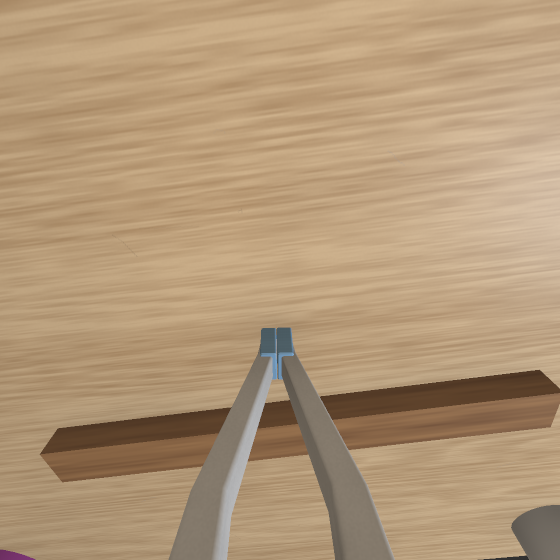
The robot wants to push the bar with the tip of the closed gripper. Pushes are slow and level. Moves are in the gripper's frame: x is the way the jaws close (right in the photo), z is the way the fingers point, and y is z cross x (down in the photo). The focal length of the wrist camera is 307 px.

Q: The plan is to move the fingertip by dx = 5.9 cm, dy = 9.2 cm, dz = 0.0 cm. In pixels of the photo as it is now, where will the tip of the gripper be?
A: [373, 456]

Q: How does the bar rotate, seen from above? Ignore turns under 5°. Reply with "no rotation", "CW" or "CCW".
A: CW
